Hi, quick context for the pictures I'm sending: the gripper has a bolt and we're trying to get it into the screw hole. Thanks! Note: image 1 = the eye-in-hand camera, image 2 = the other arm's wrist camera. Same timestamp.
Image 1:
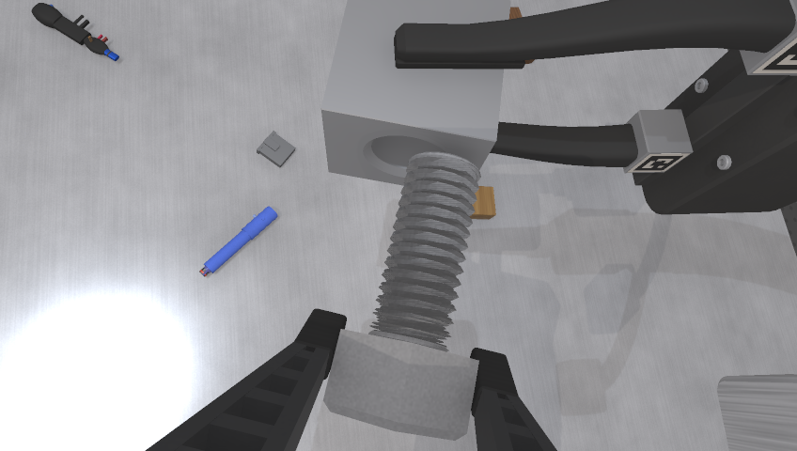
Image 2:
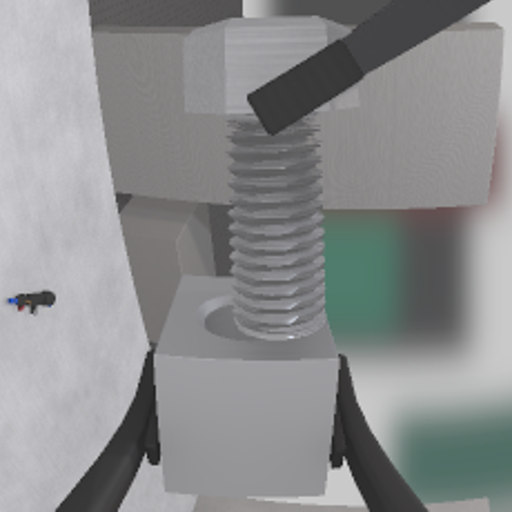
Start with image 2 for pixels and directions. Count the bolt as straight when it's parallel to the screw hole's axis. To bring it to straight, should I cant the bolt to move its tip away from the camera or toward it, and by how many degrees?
Tip away from the camera, 3°
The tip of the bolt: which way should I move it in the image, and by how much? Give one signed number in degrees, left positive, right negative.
3°
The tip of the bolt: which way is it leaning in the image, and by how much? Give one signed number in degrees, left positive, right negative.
-3°
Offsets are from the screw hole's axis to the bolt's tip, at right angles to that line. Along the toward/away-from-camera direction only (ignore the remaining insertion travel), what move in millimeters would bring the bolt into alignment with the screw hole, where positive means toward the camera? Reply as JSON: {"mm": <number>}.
{"mm": -10}
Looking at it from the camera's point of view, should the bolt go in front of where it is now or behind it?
behind
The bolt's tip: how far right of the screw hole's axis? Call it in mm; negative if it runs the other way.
+7
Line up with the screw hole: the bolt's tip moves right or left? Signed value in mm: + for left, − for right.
+7
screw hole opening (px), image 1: (406, 159)
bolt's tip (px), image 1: (444, 167)
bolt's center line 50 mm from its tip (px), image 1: (404, 359)
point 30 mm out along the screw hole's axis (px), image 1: (389, 261)
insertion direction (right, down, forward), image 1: [0.16, -0.93, 0.33]
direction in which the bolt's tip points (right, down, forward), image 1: [0.22, -0.94, 0.28]
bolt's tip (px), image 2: (279, 321)
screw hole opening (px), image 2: (249, 315)
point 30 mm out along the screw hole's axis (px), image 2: (251, 198)
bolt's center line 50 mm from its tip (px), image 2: (272, 95)
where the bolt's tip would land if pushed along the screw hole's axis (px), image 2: (279, 336)
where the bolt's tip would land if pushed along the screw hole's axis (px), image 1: (446, 154)
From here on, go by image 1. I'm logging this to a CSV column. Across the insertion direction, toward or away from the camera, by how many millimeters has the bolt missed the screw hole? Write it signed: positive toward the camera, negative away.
6
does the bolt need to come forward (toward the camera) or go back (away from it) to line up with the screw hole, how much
back, 6 mm
